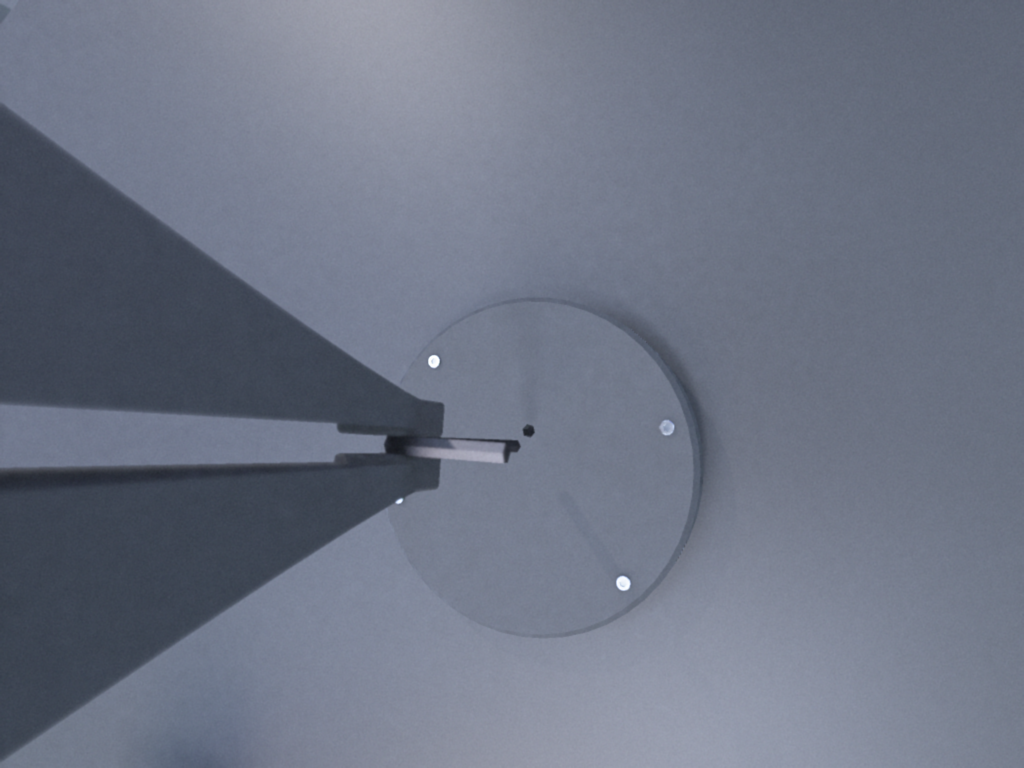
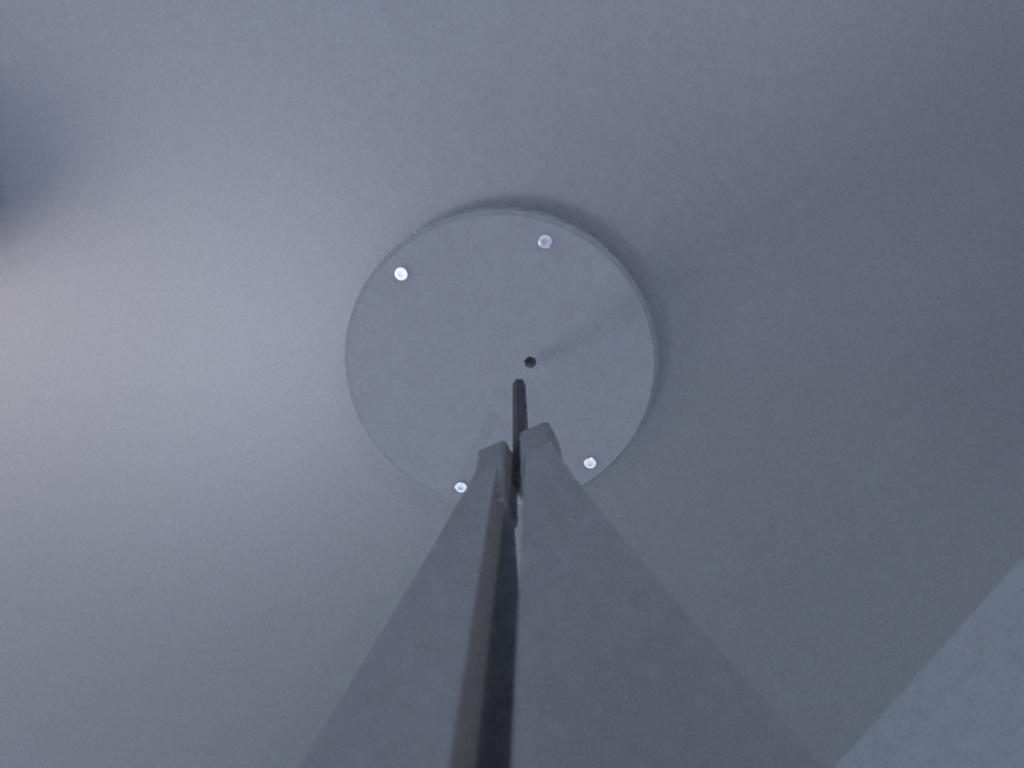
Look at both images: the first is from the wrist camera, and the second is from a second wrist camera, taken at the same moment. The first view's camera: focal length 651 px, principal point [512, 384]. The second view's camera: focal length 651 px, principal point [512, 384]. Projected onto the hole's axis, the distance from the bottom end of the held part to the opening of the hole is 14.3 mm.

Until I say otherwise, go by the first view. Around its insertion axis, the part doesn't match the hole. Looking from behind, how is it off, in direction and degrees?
Counter-clockwise by 13°

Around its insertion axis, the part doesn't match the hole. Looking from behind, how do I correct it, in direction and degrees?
Clockwise by 13°

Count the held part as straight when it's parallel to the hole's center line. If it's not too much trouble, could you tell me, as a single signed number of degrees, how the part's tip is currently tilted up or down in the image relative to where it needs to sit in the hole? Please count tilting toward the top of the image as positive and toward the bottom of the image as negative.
-2°

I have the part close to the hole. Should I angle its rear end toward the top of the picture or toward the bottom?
Bottom

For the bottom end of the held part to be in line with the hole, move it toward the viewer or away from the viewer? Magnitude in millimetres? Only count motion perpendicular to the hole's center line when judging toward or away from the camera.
0.5 mm away
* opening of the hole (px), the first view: [528, 430]
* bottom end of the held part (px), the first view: [514, 446]
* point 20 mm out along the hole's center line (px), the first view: [505, 431]
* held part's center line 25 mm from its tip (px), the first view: [481, 445]
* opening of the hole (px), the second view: [530, 362]
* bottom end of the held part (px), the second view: [519, 384]
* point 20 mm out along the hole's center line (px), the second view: [530, 382]
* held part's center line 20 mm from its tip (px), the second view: [519, 406]
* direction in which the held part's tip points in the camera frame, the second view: [0.00, -0.33, 0.94]
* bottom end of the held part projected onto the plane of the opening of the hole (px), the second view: [519, 369]
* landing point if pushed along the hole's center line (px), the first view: [530, 444]
